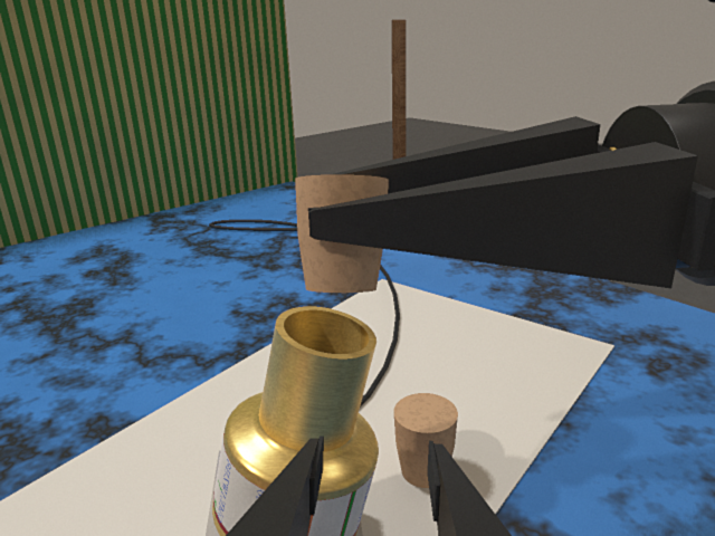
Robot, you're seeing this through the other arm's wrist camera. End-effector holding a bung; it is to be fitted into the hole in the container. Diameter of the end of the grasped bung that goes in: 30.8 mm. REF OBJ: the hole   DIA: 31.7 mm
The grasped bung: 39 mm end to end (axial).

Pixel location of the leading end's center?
[341, 289]

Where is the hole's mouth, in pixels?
[326, 330]

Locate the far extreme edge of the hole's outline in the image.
[331, 312]

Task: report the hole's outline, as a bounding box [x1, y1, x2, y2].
[284, 310, 369, 354]

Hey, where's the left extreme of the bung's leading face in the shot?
[306, 289]

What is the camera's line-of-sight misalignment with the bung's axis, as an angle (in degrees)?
85 deg

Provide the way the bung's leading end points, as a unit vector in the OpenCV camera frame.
[-0.01, 1.00, 0.05]

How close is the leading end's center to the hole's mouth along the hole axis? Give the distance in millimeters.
16.8 mm

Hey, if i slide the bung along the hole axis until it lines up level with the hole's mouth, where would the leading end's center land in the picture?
[331, 330]

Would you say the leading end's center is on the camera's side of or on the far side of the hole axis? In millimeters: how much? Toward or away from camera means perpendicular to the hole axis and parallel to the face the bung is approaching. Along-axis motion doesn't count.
Far side, 0.9 mm

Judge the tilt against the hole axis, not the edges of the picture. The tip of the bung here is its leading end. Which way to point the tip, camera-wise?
Away from the camera.

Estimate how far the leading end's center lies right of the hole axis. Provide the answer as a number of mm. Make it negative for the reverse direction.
1.8

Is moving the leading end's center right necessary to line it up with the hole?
No
